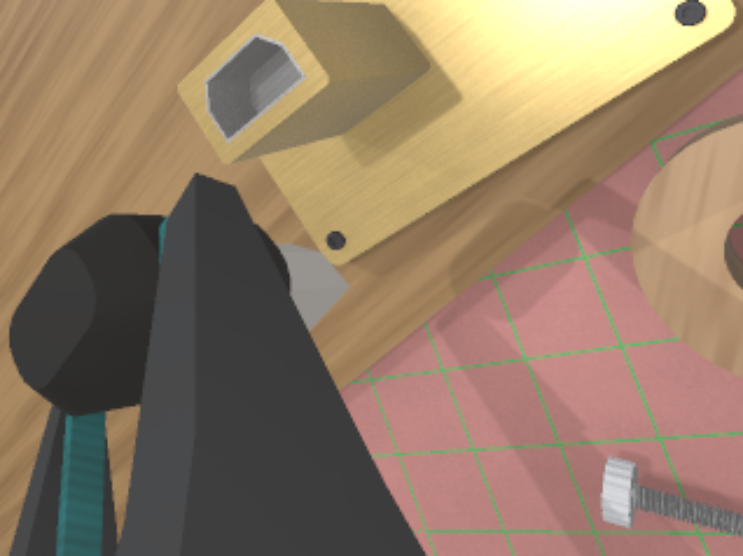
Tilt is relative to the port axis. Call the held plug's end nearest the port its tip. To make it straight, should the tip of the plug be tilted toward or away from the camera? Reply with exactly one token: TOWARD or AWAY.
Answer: AWAY

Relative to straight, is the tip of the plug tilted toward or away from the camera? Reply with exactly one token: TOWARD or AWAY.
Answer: TOWARD

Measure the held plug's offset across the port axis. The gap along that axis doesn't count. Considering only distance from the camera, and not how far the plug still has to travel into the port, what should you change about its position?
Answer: Move it farther from the camera

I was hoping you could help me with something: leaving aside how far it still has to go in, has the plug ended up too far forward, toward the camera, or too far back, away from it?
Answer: forward

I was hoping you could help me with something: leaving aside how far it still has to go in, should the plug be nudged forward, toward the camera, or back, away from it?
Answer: back

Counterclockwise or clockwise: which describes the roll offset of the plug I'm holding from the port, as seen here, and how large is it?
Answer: Counterclockwise, 15°.

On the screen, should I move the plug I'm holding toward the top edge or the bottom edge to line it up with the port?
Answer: top

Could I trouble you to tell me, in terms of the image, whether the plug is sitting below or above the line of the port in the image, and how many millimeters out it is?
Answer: Below, 35 mm

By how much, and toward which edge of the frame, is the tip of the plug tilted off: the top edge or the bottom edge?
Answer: 14° toward the bottom edge
